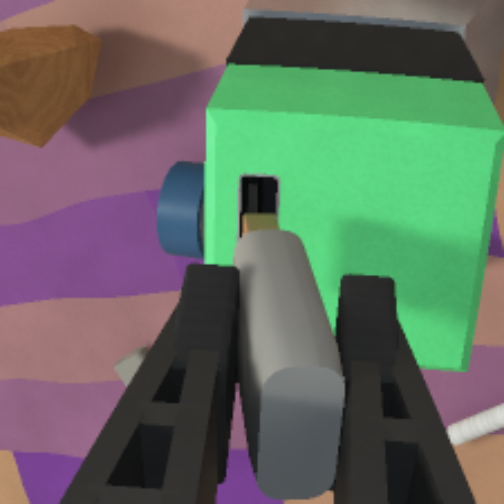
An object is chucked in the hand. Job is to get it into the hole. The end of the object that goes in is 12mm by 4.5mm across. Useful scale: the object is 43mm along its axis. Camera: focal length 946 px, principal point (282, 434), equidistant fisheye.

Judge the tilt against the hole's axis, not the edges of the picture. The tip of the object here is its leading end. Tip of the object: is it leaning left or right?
Left.

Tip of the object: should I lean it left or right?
Right.

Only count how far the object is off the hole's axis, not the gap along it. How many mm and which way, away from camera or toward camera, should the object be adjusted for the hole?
2.2 mm toward the camera.

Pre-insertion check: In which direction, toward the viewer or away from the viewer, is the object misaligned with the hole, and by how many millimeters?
Away from the viewer, 2.2 mm

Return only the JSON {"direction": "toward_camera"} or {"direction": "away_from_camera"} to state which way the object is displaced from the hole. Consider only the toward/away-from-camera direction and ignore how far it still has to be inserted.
{"direction": "away_from_camera"}

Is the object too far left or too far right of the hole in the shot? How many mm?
Right, 1.0 mm

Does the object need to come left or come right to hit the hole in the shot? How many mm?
Left, 1.0 mm
